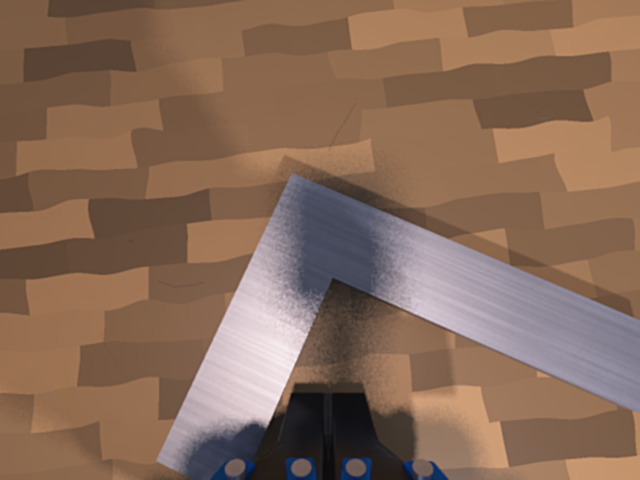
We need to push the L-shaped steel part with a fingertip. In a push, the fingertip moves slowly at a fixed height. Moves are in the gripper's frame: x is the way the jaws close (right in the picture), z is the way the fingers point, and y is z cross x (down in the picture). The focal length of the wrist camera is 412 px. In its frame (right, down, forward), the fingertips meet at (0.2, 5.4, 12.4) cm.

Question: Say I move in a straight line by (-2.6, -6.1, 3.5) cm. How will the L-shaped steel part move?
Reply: It slides, and turns clockwise by about 50° (seen from above).

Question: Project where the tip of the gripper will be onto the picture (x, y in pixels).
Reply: (248, 195)

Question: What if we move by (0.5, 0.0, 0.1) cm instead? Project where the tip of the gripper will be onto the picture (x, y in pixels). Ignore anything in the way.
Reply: (343, 418)
